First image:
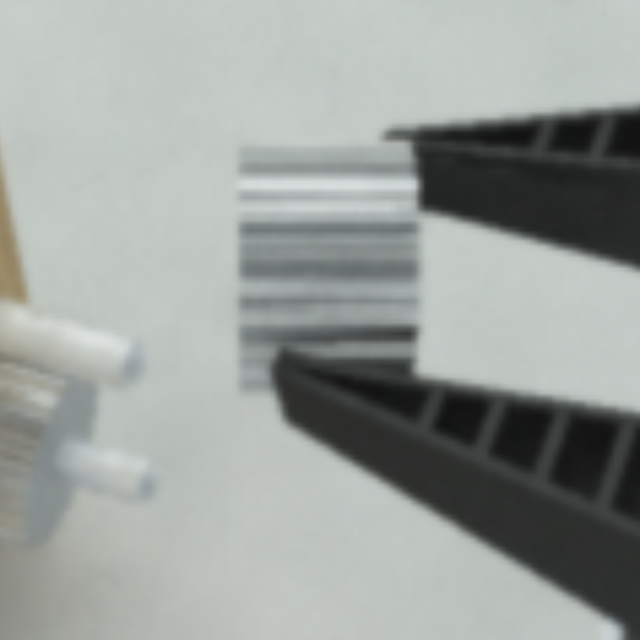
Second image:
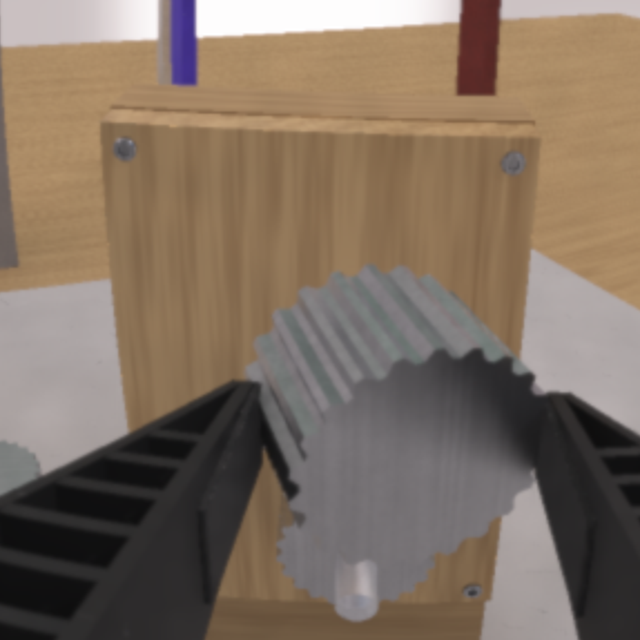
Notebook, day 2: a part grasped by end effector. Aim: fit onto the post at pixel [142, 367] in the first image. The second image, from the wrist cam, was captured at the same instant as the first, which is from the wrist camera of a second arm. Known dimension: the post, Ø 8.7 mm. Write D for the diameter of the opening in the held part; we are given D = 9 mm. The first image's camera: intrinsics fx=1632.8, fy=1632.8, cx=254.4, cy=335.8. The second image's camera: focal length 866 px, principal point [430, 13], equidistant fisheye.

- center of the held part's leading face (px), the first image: [239, 268]
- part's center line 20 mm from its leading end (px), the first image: [382, 267]
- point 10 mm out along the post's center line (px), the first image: [201, 385]
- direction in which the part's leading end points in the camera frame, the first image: [-1.00, 0.00, 0.00]
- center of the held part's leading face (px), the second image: [363, 371]
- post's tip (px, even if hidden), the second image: [357, 474]
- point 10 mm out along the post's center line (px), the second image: [357, 510]
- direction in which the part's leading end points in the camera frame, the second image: [-0.40, -0.16, 0.90]
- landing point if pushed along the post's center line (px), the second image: [362, 317]
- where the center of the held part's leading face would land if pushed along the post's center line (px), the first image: [129, 237]
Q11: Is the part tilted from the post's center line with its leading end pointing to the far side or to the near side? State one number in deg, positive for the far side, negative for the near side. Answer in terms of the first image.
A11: -11
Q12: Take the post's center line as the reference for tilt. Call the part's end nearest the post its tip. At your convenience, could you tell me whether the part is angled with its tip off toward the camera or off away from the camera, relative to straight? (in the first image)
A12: Toward
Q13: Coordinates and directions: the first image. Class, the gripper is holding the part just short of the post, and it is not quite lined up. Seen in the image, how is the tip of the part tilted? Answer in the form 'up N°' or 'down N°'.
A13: down 16°
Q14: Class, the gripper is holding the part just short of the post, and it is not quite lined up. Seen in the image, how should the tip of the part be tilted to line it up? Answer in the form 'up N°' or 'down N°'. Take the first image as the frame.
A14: up 16°
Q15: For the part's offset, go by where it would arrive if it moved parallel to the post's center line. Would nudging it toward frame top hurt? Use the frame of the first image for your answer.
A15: Yes
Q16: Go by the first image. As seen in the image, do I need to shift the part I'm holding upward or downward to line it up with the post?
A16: downward
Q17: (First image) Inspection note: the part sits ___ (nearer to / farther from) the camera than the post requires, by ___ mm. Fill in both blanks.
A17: Nearer to, 28.2 mm
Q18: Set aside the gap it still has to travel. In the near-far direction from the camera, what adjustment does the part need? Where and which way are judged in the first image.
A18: Move it farther from the camera.
